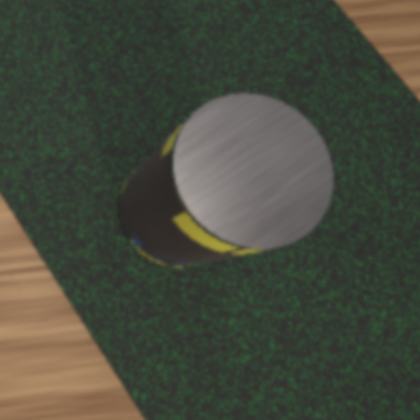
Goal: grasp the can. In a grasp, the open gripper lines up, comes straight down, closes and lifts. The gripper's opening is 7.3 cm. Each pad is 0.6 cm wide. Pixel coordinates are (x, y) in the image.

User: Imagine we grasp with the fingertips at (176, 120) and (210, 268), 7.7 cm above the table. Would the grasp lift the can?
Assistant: Yes.
